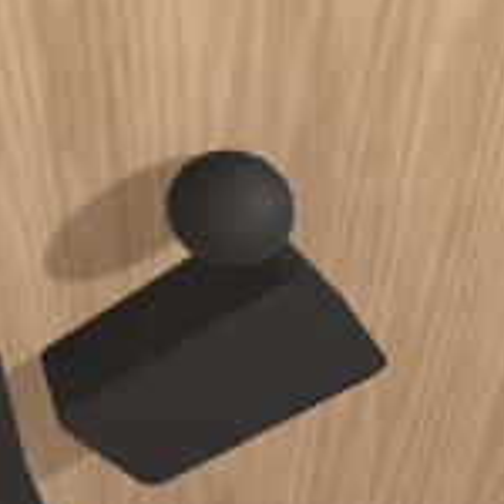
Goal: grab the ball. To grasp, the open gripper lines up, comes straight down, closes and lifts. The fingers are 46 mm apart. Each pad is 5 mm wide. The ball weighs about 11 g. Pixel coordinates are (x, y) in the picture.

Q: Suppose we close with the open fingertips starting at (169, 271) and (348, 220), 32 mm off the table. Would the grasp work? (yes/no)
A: no
